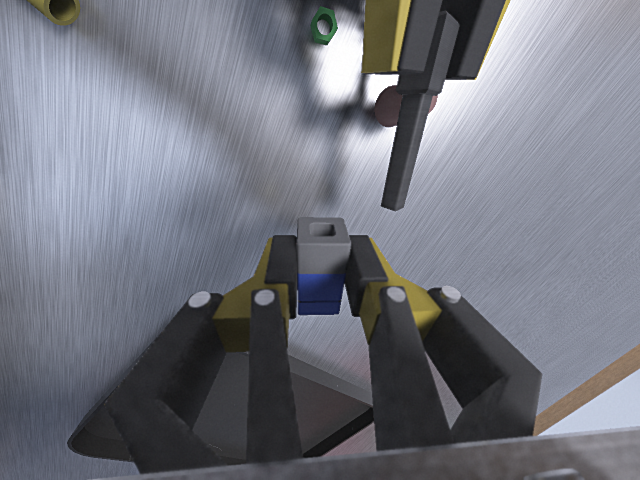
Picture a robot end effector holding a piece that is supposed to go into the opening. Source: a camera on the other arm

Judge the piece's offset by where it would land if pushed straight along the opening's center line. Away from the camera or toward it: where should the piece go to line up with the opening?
Toward it
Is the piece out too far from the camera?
Yes
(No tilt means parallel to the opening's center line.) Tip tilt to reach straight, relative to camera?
4° away from the camera.
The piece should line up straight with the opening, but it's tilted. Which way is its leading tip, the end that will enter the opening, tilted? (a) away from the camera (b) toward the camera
b
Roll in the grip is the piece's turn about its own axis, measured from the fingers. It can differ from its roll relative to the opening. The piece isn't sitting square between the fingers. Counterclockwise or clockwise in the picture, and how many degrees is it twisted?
Counterclockwise, 21°
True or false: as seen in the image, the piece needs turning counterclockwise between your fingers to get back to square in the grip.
False
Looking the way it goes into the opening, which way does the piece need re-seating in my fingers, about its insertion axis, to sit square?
Clockwise
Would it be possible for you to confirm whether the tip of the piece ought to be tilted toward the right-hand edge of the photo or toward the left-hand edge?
It ought to be tilted toward the left-hand edge.
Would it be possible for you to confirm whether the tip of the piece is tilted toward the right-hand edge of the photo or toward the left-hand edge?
It is tilted toward the right-hand edge.
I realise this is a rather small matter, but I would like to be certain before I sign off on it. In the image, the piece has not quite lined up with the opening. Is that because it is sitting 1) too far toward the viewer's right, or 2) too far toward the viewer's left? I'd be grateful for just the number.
1
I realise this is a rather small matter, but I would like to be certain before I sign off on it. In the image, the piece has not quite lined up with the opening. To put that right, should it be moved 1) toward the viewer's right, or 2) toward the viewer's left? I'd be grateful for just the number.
2
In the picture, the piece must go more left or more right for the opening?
More left
